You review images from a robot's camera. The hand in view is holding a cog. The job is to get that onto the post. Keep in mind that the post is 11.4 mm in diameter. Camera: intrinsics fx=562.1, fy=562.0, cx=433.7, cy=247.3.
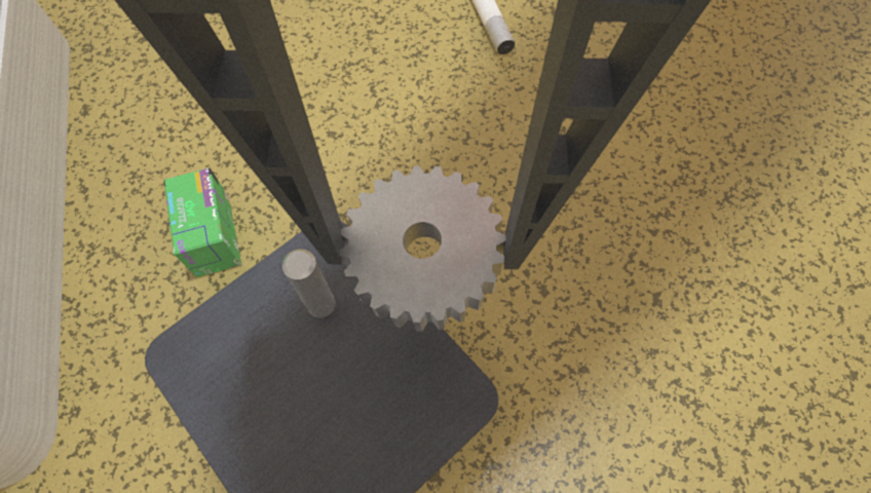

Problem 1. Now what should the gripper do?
Swing the cog's top 3.9° right and 4.9° farther from the camera, pivoting on its lower end. Move the cog 40.4 mm left and 16.3 mm farther from the camera. Then push it straight on.
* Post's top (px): (298, 262)
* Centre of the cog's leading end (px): (424, 254)
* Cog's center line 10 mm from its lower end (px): (422, 243)
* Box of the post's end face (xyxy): [285, 250, 311, 274]
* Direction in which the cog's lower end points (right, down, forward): [0.04, 0.34, 0.94]
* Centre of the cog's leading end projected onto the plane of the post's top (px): (425, 269)
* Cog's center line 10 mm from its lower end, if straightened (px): (424, 240)
